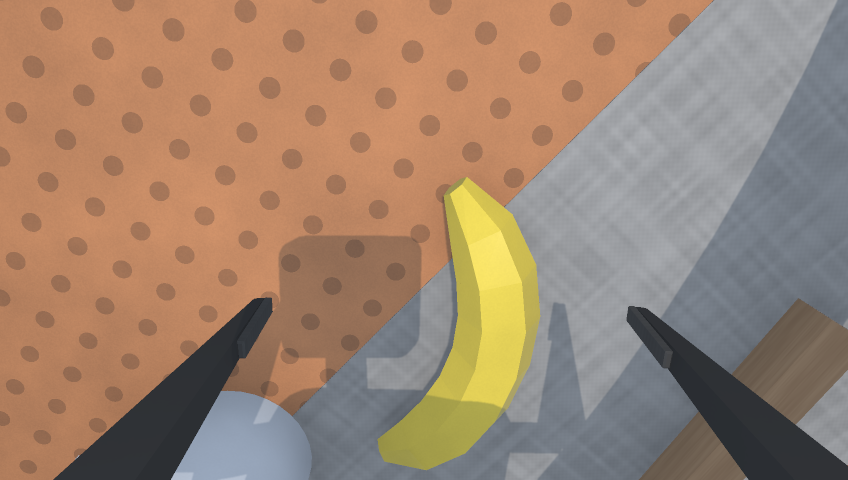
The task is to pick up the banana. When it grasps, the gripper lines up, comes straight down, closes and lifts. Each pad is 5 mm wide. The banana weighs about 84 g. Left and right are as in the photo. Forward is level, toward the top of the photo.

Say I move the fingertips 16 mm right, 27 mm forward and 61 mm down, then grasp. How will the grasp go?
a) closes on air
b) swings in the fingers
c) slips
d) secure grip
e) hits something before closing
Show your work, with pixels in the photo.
Open fingertips: (347, 173) and (620, 180)
Their height above the table: 15 mm
Way in: clear.
Between the pads: nothing. They close 7 mm to the side of it.
Answer: a

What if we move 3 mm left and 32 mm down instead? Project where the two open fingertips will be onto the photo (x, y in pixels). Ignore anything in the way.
(286, 265) and (586, 273)

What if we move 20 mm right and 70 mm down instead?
(362, 233) and (616, 239)

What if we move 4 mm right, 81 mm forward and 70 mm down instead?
(313, 24) and (597, 32)

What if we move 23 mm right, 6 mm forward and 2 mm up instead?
(348, 289) and (709, 297)
